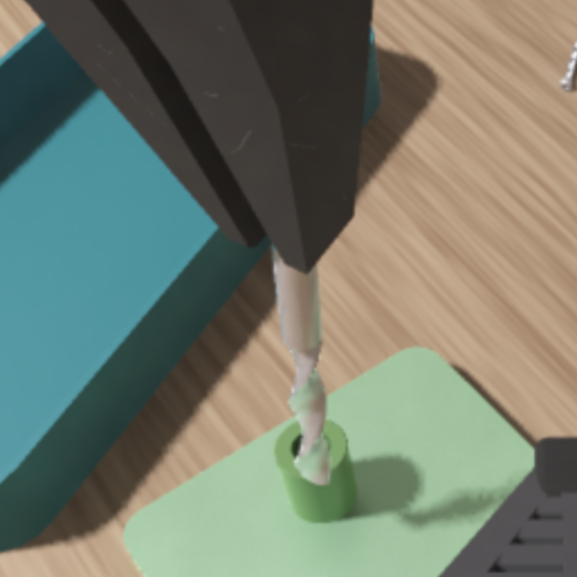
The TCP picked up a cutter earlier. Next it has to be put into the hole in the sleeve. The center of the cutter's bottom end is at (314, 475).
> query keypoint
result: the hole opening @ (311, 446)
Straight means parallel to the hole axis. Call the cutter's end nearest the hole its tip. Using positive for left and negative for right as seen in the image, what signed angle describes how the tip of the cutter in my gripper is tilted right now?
6°
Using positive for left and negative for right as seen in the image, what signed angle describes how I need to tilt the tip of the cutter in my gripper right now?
-6°
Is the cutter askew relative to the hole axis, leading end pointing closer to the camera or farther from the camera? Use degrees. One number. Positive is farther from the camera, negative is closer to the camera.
-6
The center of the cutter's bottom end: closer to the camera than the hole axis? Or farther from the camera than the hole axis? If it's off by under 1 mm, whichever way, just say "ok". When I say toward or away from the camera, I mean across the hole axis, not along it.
closer
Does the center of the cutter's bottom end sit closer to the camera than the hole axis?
yes
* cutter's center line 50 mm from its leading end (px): (301, 331)
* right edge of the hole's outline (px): (330, 441)
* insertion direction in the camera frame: [-0.03, 0.57, 0.82]
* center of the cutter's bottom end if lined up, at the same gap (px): (308, 436)
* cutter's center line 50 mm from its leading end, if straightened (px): (281, 352)
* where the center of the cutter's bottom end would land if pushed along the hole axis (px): (317, 486)
